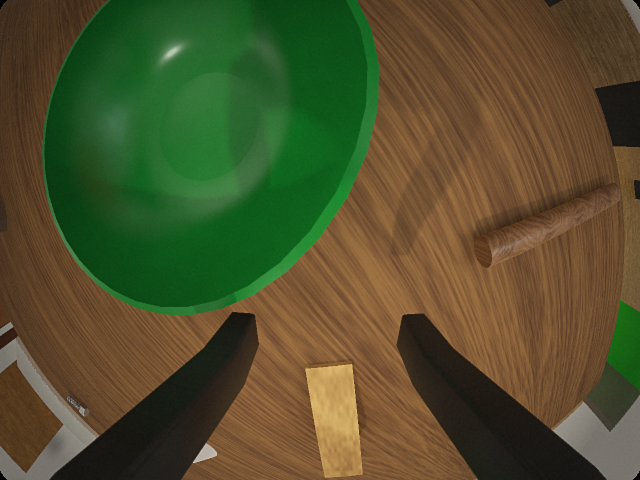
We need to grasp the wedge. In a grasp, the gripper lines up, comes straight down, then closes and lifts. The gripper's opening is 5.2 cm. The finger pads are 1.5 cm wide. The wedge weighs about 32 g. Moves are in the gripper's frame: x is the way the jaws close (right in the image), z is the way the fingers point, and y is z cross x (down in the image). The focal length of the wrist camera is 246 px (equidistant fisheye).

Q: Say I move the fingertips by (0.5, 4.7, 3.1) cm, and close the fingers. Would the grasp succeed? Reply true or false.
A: false

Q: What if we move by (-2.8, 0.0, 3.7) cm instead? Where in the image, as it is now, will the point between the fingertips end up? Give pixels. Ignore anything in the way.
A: (271, 288)
